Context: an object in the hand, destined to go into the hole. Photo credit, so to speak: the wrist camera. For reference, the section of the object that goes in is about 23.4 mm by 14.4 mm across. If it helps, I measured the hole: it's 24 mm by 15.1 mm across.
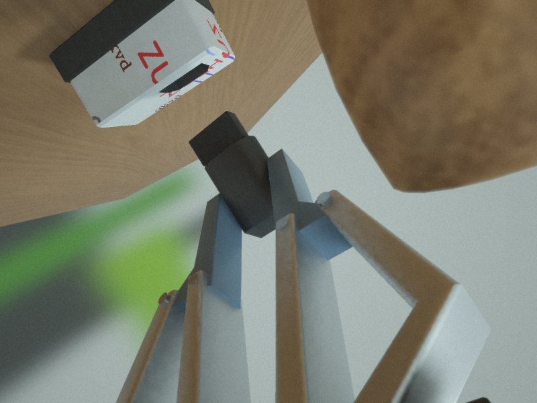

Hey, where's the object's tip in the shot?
[214, 127]

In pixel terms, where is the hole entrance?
[186, 79]

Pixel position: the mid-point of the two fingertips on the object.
[253, 188]

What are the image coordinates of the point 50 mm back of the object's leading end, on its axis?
[271, 219]

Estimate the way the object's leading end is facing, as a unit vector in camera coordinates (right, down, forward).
[-0.53, -0.84, 0.07]

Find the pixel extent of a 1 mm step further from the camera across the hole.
0.6

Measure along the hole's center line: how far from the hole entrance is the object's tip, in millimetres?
24 mm

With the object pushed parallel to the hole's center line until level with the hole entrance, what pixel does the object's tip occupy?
[187, 79]

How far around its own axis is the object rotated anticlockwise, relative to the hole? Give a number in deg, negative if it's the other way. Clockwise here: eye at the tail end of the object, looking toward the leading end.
1

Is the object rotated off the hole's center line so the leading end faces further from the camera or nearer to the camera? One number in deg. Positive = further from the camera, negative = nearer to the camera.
13

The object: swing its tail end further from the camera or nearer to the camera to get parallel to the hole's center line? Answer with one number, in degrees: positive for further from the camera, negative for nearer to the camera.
13
